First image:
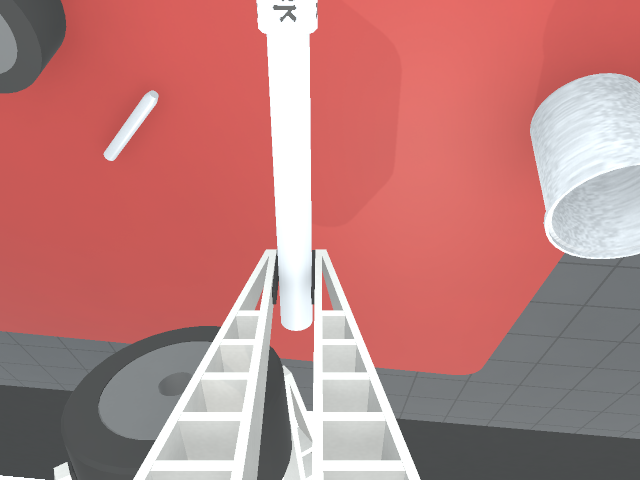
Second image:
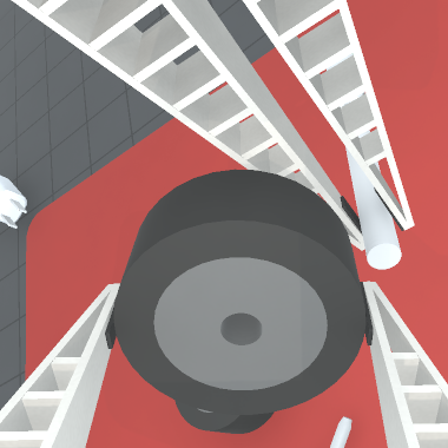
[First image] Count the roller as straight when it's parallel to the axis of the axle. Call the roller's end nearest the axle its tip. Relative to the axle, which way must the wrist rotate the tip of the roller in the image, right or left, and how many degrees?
Right, 3 degrees
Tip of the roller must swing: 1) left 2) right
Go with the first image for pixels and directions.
2
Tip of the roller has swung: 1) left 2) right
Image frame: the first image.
1
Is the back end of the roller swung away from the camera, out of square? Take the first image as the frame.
No
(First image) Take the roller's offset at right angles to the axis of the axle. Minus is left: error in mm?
-29.7 mm
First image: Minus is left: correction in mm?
29.7 mm
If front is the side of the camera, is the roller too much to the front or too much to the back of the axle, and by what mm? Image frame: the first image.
Too much to the front, 11.8 mm.
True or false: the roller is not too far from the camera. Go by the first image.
True
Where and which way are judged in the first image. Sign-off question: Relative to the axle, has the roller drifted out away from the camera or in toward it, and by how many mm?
In toward the camera, 11.8 mm
